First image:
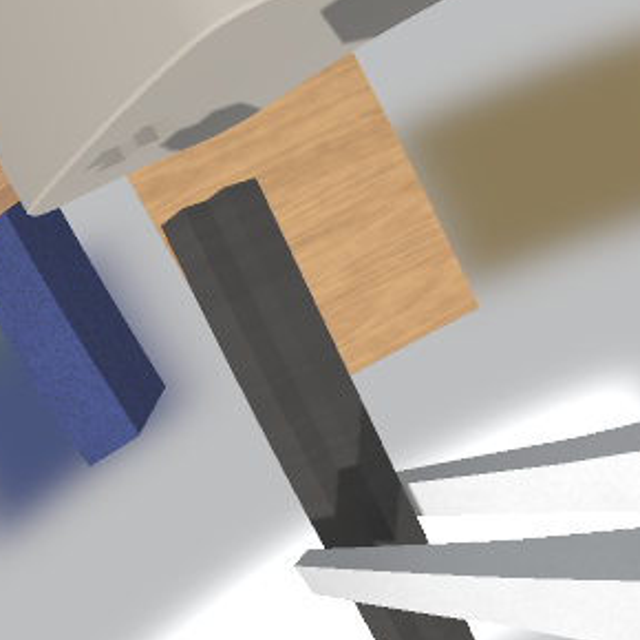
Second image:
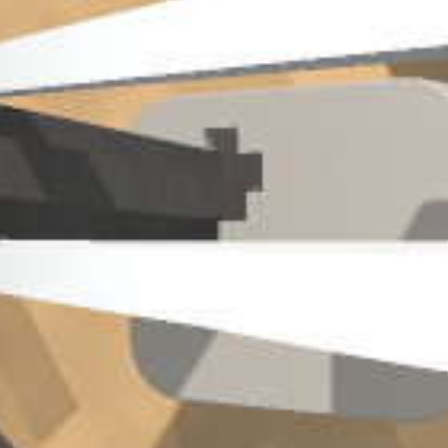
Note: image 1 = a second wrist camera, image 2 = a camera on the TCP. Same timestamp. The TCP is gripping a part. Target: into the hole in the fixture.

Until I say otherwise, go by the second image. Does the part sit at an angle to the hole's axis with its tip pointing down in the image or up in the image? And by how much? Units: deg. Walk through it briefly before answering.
Tip at x=202, y=201
30 mm back along its center line: x=89, y=186
If it were straight, that would be at x=81, y=213
The difference has a component of 26.4 px up in the image
At about 8.02 px/mm, that's 26.4 / 8.02 = 3.3 mm
Its rear end leans asin(3.3 / 30) = 6° that way, so its tip points down in the image
Answer: Down, 6°
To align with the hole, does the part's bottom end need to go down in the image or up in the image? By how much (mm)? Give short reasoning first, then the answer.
Tip at x=202, y=201, hole at x=222, y=173
Gap along the axis ≈ 13.2 mm
Pushed straight in, it lands at x=243, y=196
Its miss has a component of 25.4 px down in the image
Scale that way ≈ 6.22 px/mm
Offset = 25.4 / 6.22 = 4.1 mm
Answer: Up, 4.1 mm
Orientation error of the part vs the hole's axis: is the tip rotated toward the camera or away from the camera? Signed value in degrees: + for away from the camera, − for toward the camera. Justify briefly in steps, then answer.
If it were straight, the part would be seen about 30° from end-on
It's seen about 28° from end-on
Its rear end leans 30 - 28 = 2° toward the camera, so its tip points away from the camera
Answer: 2
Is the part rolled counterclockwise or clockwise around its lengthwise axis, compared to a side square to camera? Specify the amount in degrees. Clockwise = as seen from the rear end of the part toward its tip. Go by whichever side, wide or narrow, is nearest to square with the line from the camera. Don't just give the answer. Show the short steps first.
Across its tip, its midline runs from x=201, y=249 to x=203, y=153
Square to the camera, that would run from x=196, y=249 to x=208, y=153
So it's rolled about 7° counterclockwise
Answer: Counterclockwise, 7°
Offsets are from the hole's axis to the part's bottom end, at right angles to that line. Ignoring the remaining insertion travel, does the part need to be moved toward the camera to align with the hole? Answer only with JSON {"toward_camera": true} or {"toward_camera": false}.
{"toward_camera": false}
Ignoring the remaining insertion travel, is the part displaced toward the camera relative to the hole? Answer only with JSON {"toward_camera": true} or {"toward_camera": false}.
{"toward_camera": true}
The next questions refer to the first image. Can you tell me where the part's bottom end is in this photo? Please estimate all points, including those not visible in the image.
x=210, y=203
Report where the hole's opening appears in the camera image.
x=133, y=145
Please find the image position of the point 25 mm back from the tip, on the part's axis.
x=286, y=359
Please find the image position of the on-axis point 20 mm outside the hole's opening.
x=200, y=263
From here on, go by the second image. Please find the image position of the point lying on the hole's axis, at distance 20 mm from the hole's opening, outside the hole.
x=155, y=177
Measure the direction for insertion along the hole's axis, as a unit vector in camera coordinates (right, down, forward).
[0.65, 0.01, 0.76]
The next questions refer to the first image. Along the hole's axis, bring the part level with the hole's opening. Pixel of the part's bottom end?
x=167, y=124
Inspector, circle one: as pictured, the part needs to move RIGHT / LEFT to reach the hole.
Left
